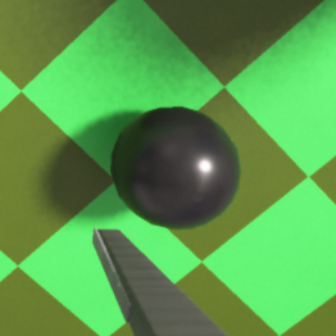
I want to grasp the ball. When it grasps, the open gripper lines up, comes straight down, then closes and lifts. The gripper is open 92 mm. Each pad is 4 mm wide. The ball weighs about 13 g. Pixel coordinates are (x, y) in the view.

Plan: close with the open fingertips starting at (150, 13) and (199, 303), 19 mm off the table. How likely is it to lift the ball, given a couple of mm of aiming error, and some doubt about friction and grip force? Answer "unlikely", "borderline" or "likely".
likely
